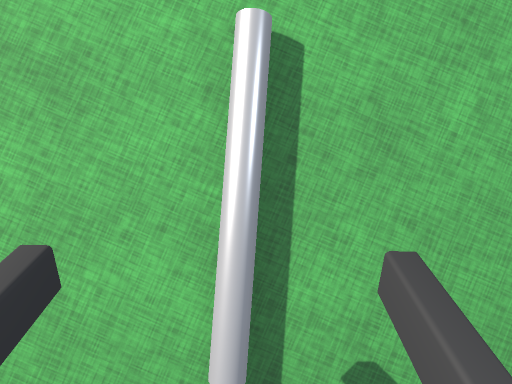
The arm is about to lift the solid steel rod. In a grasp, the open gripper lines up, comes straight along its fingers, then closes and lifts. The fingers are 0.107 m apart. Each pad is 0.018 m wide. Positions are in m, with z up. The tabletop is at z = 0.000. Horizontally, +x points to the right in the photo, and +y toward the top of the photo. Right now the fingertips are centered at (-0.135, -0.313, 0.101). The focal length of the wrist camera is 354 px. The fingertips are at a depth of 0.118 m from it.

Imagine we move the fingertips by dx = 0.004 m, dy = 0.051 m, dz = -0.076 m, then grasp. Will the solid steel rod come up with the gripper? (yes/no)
no
